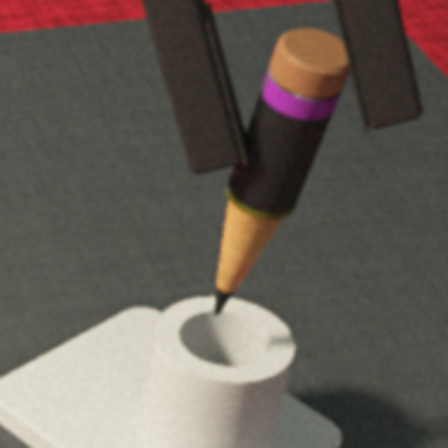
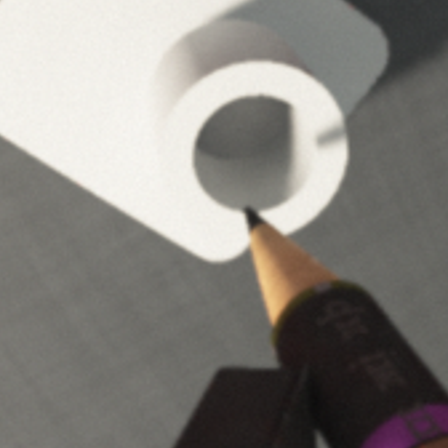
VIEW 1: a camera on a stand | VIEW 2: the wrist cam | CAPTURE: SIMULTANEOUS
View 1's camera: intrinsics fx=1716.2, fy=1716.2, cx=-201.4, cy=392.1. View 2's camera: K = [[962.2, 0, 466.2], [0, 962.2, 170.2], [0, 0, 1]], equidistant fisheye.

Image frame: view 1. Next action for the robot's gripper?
Tilt the gripped marker's tail end 8 deg left and 4 deg away from the camera, pivoting on its leading end. Move the gripped marker 3 mm right and 7 mm away from the camera. Then slide it straight in.
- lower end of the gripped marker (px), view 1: [216, 313]
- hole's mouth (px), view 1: [224, 338]
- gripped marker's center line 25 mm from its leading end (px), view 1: [241, 246]
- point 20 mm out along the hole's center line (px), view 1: [235, 282]
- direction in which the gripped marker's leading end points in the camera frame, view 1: [-0.10, 0.69, 0.71]
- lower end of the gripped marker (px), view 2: [247, 210]
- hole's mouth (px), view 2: [254, 155]
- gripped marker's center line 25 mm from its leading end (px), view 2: [289, 275]
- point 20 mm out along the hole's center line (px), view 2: [273, 192]
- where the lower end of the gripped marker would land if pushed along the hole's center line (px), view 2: [237, 185]
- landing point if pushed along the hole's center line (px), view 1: [209, 349]
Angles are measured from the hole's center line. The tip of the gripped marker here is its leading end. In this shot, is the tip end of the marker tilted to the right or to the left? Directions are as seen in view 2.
It's tilted to the left.
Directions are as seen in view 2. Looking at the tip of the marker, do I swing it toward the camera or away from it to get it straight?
Away
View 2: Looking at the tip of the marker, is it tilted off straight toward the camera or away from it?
Toward
